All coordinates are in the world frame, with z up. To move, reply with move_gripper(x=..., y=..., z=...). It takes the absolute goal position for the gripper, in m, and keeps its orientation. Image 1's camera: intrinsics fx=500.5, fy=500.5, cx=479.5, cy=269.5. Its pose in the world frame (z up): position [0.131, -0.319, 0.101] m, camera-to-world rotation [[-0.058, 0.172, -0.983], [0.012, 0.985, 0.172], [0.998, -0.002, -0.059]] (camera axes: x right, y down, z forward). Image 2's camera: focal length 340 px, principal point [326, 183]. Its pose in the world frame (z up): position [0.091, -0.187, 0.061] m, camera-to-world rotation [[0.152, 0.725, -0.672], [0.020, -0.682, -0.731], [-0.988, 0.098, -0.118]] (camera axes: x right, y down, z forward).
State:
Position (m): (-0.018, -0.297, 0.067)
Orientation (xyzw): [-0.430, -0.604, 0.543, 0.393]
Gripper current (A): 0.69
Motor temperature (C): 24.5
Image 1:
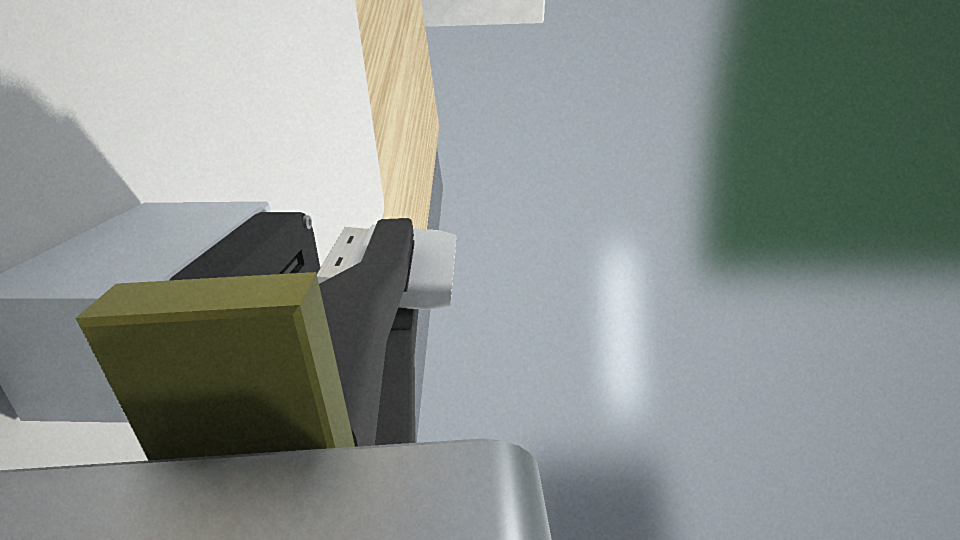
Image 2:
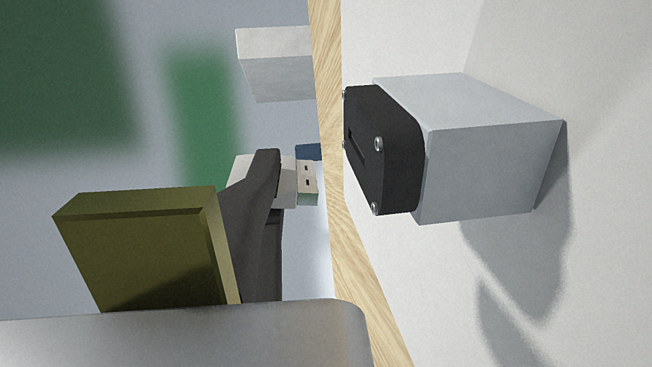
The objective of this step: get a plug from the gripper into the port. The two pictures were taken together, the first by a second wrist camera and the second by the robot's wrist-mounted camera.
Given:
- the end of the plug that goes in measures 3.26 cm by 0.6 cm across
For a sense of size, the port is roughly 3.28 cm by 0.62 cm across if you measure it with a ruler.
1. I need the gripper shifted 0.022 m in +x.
move_gripper(x=0.004, y=-0.297, z=0.067)
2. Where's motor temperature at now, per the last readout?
24.5 C
